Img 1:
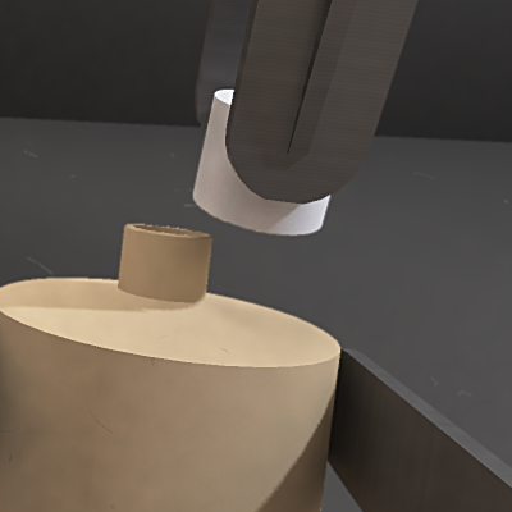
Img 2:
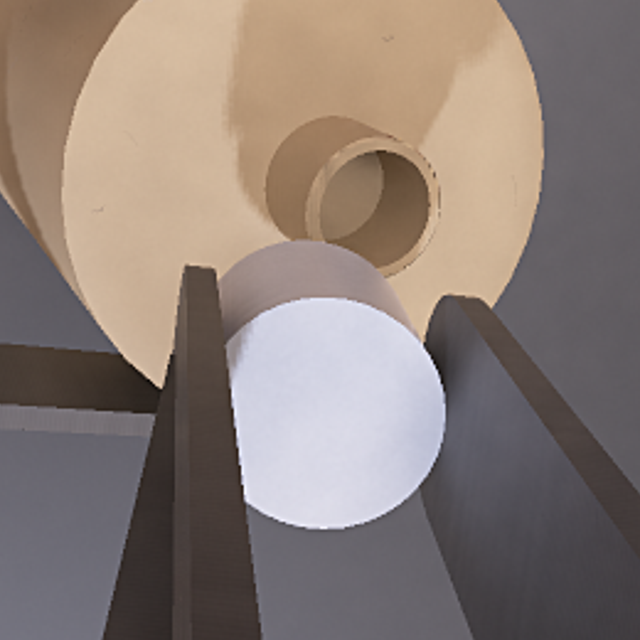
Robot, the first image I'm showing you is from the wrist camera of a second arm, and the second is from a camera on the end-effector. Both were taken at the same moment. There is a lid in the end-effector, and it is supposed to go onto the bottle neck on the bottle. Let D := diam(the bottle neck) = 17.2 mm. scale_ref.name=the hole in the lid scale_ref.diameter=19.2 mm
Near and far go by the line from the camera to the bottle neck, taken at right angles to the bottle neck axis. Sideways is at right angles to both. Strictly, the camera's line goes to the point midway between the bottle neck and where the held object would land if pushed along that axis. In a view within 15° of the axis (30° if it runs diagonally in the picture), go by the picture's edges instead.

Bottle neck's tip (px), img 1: (168, 230)
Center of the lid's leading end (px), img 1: (255, 209)
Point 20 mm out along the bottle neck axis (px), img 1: (179, 129)
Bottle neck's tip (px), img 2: (375, 210)
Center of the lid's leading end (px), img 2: (302, 340)
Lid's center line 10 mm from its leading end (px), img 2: (312, 375)
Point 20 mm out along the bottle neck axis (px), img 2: (467, 262)
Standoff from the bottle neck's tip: 6 mm
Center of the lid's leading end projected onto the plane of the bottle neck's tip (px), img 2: (279, 320)
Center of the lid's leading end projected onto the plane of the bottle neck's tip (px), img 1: (251, 243)
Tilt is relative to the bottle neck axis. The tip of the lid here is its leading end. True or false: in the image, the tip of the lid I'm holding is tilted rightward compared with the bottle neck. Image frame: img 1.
False
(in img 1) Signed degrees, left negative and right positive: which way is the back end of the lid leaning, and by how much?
+6°
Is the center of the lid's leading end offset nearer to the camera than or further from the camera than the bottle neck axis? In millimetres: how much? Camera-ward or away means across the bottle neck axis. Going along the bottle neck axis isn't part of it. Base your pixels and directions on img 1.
Nearer, 6 mm
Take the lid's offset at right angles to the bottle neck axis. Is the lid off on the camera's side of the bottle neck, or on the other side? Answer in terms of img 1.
the camera's side
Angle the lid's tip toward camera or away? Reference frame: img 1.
toward
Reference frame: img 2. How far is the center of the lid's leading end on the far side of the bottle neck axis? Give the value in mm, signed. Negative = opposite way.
-2
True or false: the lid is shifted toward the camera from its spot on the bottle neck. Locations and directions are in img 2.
True
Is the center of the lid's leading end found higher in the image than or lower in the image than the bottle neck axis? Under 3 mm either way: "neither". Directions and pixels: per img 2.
Lower
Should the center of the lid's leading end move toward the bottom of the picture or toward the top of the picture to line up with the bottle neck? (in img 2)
Up
